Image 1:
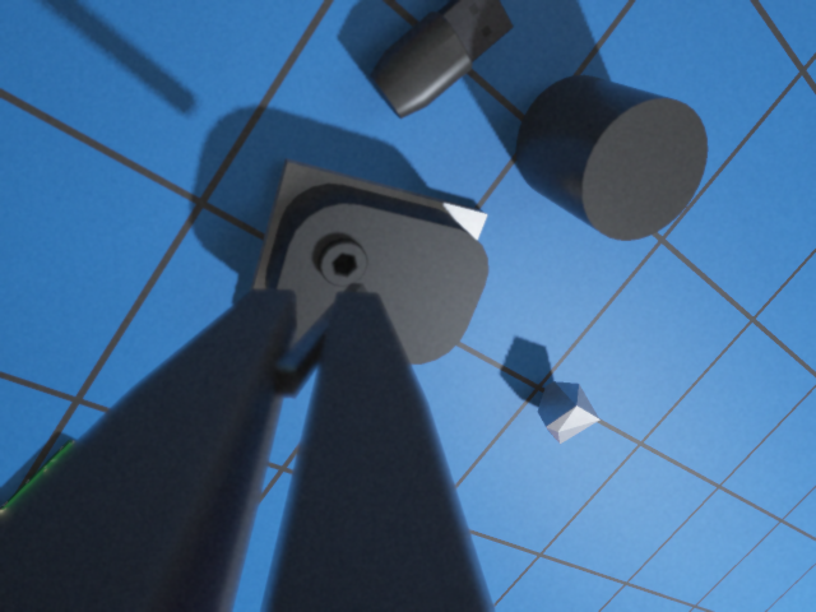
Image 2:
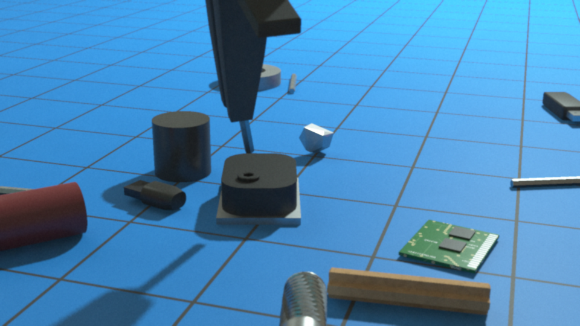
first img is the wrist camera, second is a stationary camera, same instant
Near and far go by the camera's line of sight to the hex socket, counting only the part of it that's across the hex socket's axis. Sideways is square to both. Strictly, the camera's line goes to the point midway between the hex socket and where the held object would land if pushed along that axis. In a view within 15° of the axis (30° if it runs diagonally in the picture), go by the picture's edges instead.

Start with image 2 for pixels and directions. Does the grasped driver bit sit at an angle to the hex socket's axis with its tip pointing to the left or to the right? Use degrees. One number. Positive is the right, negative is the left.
7

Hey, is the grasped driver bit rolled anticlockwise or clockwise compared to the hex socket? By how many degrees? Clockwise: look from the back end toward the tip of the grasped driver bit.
Anticlockwise, 17 deg

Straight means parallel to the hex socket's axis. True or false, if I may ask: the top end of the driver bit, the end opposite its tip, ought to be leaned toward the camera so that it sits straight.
False

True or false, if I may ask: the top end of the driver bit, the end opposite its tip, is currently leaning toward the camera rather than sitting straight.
True
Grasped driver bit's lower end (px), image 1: (357, 293)
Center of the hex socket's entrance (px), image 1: (344, 264)
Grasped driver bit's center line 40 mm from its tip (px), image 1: (304, 358)
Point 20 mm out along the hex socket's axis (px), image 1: (369, 308)
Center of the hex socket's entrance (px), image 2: (248, 174)
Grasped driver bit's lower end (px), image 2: (249, 150)
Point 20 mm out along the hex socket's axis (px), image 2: (247, 134)
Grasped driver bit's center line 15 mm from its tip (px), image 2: (245, 128)
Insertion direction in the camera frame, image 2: [-0.01, 0.94, 0.34]
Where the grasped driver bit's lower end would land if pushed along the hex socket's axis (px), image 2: (249, 174)
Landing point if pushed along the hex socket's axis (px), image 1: (343, 268)

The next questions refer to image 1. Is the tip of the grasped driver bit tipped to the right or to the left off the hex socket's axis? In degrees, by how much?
Right, 15 deg

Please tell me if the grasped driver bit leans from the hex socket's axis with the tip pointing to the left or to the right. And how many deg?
Right, 15 deg

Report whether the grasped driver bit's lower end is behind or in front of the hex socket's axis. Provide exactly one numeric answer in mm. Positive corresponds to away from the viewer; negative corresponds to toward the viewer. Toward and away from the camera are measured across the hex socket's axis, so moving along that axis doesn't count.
0.5
